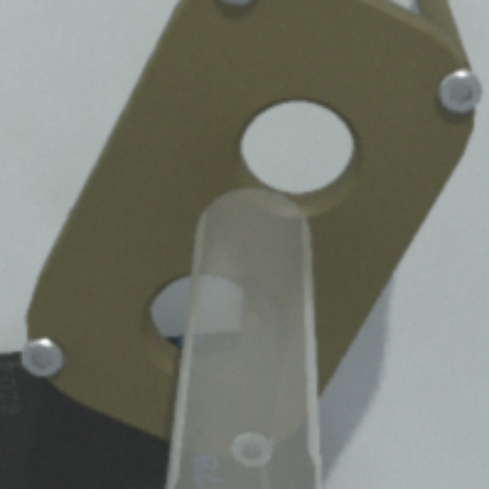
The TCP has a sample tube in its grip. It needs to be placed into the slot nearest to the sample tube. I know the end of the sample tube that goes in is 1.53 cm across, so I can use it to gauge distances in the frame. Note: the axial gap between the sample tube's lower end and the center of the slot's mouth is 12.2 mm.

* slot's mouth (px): (297, 158)
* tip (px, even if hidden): (253, 236)
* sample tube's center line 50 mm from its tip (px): (245, 458)
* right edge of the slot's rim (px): (355, 158)
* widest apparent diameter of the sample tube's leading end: 103 px
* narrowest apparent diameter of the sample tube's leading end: 92 px
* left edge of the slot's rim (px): (240, 158)
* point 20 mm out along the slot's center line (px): (299, 222)
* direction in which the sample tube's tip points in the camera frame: [0.00, -0.31, 0.95]
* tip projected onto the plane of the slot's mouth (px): (254, 197)

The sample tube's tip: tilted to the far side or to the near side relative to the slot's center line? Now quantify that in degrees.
0 deg

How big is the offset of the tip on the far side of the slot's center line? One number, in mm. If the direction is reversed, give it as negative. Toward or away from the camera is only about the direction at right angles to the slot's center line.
+6.0

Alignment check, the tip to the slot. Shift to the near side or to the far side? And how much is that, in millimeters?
near side, 6.0 mm

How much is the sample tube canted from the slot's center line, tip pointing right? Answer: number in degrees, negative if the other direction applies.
0
